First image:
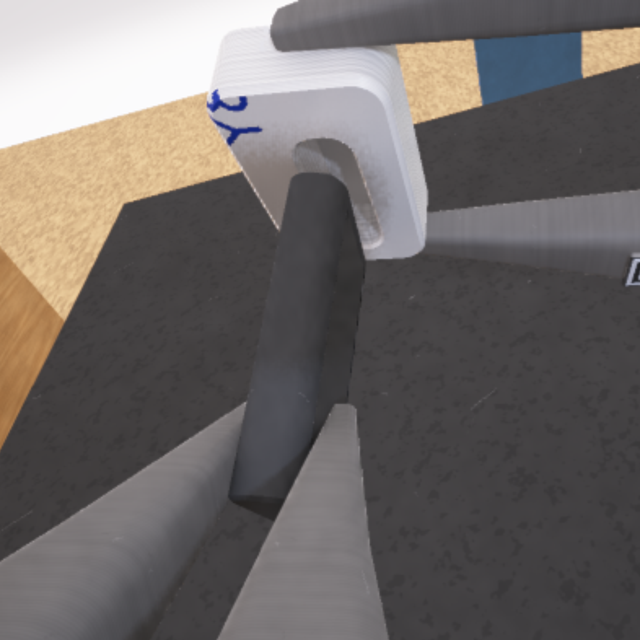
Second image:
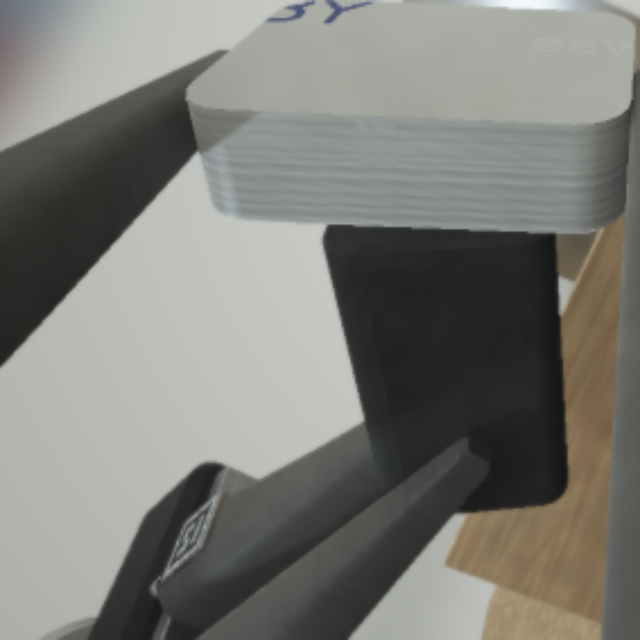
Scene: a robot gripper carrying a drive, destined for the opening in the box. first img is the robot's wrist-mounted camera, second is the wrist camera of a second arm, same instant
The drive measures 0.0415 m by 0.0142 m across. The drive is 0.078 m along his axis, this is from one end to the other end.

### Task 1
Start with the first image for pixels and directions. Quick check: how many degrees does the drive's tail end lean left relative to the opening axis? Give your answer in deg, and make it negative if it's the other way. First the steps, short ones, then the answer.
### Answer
Tip at (332, 225)
50 mm back along its center line: (303, 400)
If it were straight, that would be at (312, 398)
The difference has a component of 8.3 px left
At about 4.3 px/mm, that's 8.3 / 4.3 = 1.9 mm
Its tail end leans asin(1.9 / 50) = 2° that way, so its tip points right
Answer: 2
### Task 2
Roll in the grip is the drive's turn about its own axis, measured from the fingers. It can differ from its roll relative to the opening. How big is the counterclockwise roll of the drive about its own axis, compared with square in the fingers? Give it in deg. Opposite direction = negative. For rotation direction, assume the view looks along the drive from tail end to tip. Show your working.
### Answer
Across its tip, its midline runs from (309, 224) to (354, 226)
Square in the fingers, that would run from (309, 223) to (354, 227)
So it's rolled about 2° counterclockwise
Answer: 2
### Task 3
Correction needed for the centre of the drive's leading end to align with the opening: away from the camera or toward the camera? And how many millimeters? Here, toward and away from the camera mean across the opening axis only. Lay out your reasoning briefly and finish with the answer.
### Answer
The first image: tip at (332, 225), opening at (342, 201)
The second image: tip at (441, 219), opening at (464, 163)
Let g be the gap along the axis, d the offset away from the first image's camera, and s the offset to the right in the first image
s ≈ -2.0 mm
In the first image it looks 6.6 mm out along the axis: 0.77 g + 0.64 d = 6.6
In the second image it looks -4.8 mm across the axis (right is positive): 0.99 d + 0.13 s = -4.8
Solving: g = 12.4 mm, d = -4.6 mm
Answer: away, 4.6 mm
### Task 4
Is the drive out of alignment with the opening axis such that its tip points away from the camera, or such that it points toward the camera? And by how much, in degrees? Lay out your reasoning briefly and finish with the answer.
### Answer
If it were straight, the drive would be seen about 52° from end-on
It's seen about 55° from end-on
Its tail end leans 55 - 52 = 3° away from the camera, so its tip points toward the camera
Answer: toward, 3°
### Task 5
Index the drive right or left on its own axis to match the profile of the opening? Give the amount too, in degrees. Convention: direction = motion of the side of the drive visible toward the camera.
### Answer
left, 7°
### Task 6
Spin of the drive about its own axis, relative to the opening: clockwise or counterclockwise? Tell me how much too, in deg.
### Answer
clockwise, 7°
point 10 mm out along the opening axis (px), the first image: (339, 230)
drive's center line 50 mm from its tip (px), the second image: (467, 404)
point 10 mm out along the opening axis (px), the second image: (467, 210)
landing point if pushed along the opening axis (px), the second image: (436, 162)
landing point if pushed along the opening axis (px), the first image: (336, 188)
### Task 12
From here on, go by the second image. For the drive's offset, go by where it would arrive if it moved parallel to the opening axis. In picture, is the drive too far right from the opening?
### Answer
No
